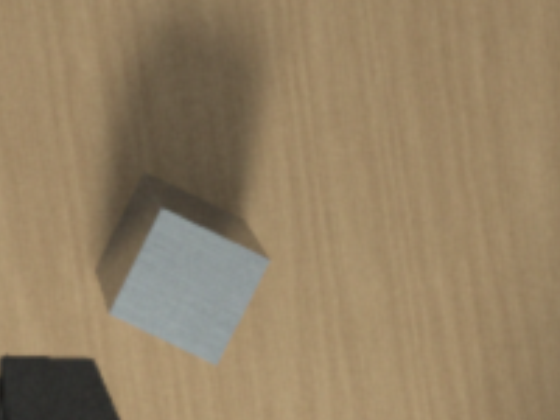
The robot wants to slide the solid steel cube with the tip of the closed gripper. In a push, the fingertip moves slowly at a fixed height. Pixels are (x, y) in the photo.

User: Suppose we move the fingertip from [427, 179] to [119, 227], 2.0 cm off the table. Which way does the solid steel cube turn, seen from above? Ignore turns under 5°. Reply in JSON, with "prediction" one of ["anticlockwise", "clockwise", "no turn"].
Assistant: {"prediction": "anticlockwise"}
